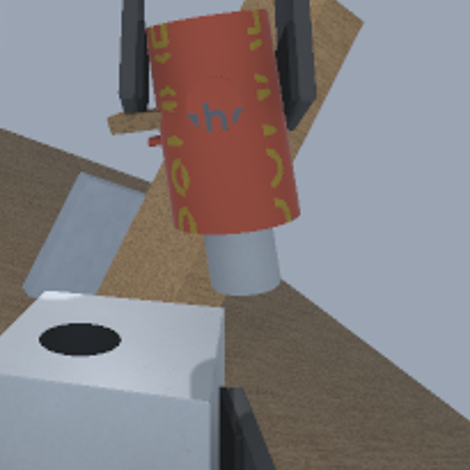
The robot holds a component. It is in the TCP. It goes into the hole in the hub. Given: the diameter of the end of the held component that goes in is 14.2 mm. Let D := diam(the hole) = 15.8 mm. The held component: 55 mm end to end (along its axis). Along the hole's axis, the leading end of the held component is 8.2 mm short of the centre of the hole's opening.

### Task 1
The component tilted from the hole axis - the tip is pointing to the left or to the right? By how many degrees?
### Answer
8.9 degrees right

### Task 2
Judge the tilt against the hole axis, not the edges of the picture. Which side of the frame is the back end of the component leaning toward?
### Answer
Left

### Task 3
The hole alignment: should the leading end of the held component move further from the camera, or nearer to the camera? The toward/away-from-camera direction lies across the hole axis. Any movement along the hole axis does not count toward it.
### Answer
nearer

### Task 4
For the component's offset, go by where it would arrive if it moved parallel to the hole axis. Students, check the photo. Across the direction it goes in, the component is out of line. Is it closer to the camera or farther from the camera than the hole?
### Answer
Farther

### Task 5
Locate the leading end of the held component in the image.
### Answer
(246, 284)

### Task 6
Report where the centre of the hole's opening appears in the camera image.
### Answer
(80, 338)

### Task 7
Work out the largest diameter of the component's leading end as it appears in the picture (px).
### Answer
66

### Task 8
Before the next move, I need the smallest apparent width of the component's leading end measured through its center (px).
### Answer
22

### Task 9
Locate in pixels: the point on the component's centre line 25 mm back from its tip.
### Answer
(227, 161)

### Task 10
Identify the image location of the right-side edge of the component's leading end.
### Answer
(279, 280)

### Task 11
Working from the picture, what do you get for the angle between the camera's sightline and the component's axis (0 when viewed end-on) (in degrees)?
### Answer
72.2

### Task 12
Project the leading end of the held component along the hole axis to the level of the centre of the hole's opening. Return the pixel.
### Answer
(246, 325)

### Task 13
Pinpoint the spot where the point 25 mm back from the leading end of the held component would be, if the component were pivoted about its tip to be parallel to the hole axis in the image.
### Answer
(246, 160)

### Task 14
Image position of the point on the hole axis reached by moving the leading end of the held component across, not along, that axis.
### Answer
(80, 295)
